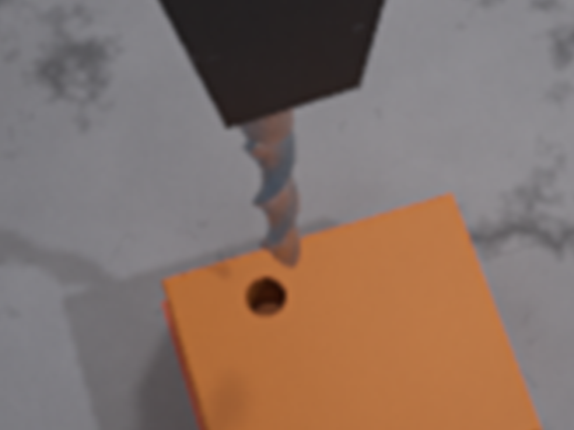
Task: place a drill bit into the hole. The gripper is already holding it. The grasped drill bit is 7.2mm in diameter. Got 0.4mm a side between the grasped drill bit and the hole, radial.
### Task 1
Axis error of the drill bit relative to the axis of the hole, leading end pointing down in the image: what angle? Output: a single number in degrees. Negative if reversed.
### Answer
3
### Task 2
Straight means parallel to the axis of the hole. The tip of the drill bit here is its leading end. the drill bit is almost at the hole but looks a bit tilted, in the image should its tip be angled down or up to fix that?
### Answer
its tip should be angled up.
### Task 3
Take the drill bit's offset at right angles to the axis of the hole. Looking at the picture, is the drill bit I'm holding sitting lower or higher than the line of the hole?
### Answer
higher
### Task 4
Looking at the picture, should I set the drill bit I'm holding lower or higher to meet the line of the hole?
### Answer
lower
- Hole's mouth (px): (266, 296)
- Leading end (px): (281, 252)
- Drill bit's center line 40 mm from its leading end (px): (269, 149)
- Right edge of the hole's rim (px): (286, 297)
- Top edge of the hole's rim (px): (266, 276)
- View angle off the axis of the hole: 15°
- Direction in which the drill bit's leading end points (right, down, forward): [-0.08, 0.31, 0.95]
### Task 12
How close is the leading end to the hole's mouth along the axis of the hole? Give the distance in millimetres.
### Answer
Hard to tell when looking along the axis: probably 13 to 33 mm. A side view would help.
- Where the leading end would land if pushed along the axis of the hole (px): (284, 281)
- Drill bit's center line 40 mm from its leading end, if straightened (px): (273, 165)
